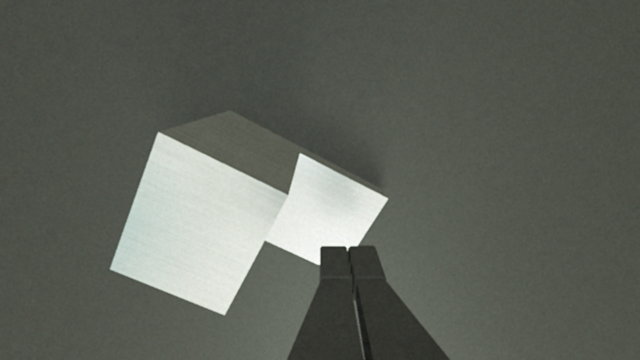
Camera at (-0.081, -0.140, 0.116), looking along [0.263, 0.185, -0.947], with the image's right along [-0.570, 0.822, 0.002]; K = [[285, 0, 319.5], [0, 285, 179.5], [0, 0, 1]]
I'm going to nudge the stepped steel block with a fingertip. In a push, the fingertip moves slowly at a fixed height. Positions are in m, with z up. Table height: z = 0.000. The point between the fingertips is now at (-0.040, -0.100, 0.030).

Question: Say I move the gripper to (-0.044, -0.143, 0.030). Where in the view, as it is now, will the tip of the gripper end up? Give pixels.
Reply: (246, 180)

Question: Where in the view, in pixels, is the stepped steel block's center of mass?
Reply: (250, 198)

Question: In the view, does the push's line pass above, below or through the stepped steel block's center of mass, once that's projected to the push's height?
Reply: Above it

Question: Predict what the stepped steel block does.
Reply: It slides, and turns counterclockwise by about 20° (seen from above).

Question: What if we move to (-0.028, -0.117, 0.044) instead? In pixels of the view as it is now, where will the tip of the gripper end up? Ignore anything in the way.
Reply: (281, 279)

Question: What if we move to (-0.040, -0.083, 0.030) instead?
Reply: (385, 279)

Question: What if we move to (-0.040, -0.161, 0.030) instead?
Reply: (188, 159)

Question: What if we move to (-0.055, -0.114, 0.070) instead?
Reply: (355, 280)

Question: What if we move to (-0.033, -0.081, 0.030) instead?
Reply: (377, 294)

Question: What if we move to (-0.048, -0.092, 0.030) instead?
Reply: (379, 249)

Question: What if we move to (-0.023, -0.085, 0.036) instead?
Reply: (353, 319)
